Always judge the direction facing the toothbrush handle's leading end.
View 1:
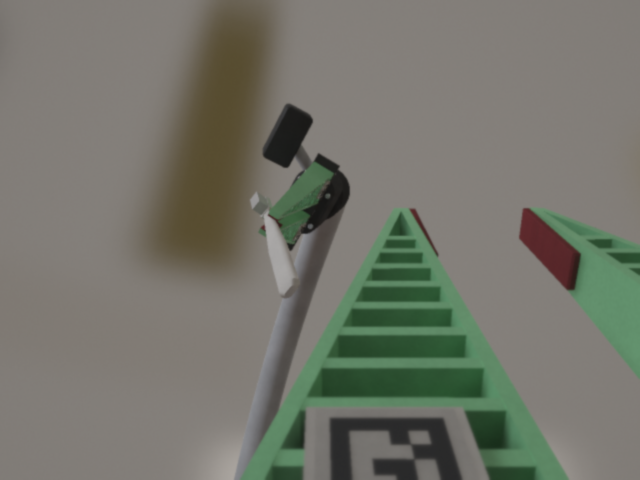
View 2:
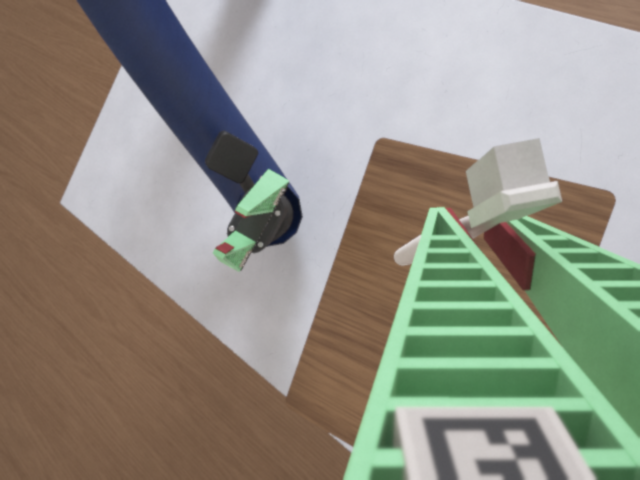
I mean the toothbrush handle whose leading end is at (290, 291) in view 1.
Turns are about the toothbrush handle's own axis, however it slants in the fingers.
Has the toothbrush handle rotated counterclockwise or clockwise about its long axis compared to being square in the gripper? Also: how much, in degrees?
10.4° clockwise
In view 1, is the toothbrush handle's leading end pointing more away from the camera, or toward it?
toward
